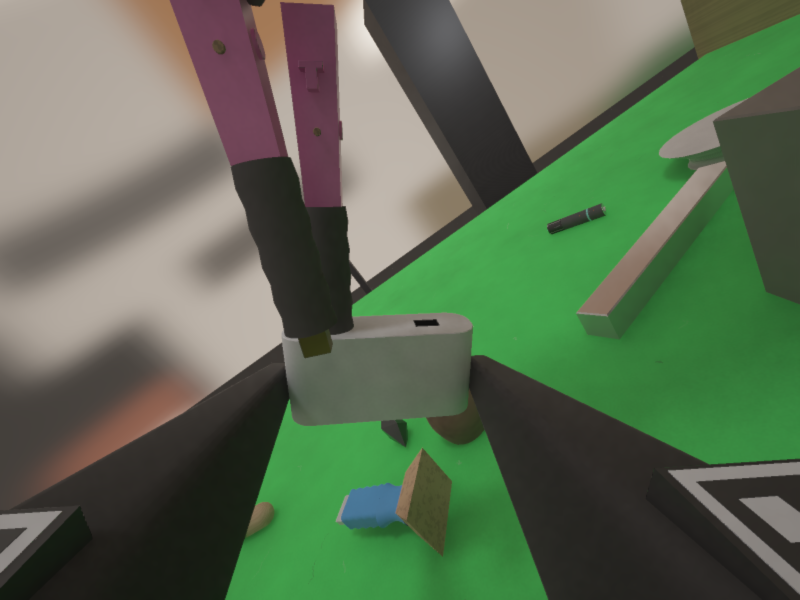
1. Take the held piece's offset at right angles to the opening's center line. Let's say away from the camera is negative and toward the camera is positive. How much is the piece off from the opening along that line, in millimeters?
+19.3 mm

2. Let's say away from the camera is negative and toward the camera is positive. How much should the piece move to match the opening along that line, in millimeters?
-19.3 mm

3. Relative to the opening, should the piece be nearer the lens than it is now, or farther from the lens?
Farther

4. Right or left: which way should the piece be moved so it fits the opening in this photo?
right

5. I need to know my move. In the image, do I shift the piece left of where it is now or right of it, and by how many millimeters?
Right of it, 24.5 mm

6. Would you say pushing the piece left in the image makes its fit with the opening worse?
Yes

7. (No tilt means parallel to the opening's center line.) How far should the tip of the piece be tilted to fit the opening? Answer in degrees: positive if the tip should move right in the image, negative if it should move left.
-10°

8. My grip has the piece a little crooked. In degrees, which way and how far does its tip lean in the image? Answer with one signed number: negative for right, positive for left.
-10°

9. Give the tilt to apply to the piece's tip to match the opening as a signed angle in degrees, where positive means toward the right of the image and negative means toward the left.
-10°
